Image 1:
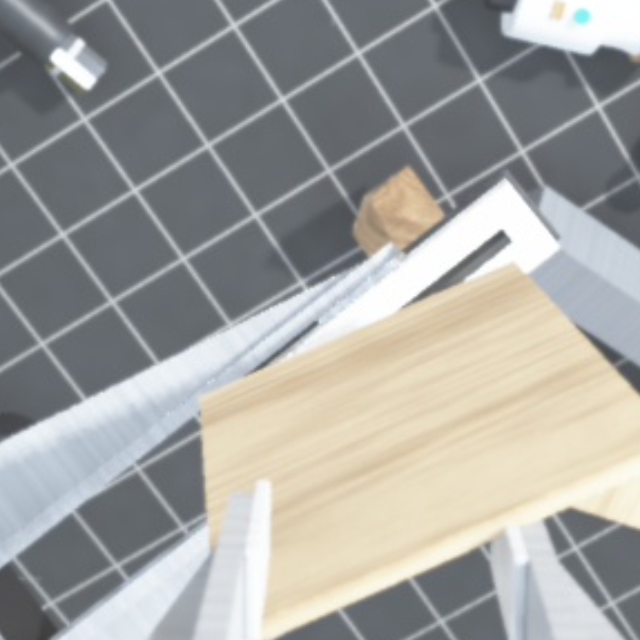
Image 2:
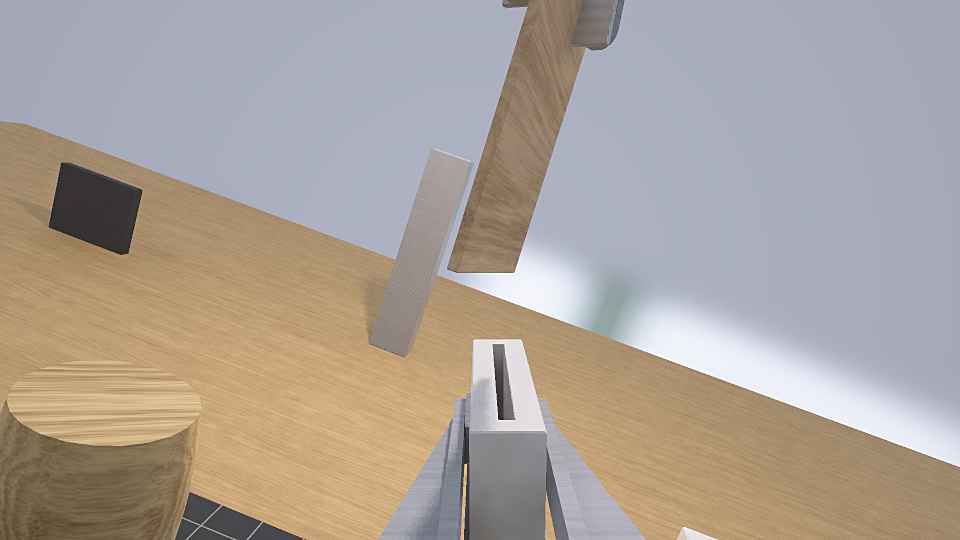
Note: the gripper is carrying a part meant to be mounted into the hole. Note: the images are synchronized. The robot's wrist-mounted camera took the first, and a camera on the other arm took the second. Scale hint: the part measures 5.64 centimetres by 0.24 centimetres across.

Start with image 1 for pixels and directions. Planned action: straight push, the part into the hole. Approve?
Not yet. Swing the part's tail end 13.7° left and 11.1° up in the image, pivoting on its leading end. Twist it 16.3° counterclockwise, as seen from its tail end. Shift the part 0.0021 m right and 0.0032 m down in the image. Then push it straight in.
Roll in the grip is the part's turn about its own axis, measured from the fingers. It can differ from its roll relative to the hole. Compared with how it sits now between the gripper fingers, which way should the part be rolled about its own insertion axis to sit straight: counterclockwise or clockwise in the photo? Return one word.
clockwise
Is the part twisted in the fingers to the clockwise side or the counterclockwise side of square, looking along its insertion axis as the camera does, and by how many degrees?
the counterclockwise side, 23.4 degrees
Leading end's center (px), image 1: (359, 334)
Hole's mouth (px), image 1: (385, 330)
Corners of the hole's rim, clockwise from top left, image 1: (259, 416), (501, 227), (513, 242), (271, 431)
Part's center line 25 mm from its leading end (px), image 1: (384, 391)
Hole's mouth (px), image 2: (501, 374)
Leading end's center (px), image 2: (486, 271)
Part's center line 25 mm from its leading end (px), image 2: (517, 174)
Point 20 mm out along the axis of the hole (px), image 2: (502, 296)
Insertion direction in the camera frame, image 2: [0.00, 0.99, 0.14]
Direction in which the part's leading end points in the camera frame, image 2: [-0.30, 0.95, 0.07]
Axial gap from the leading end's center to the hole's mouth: 0.0262 m
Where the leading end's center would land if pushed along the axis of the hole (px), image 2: (486, 374)
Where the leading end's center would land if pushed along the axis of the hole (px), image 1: (373, 313)
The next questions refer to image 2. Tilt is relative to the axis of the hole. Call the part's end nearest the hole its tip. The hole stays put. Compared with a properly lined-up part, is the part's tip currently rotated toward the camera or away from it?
The tip is rotated 4.4° toward the camera.
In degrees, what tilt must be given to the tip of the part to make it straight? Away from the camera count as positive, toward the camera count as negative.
+4.4°
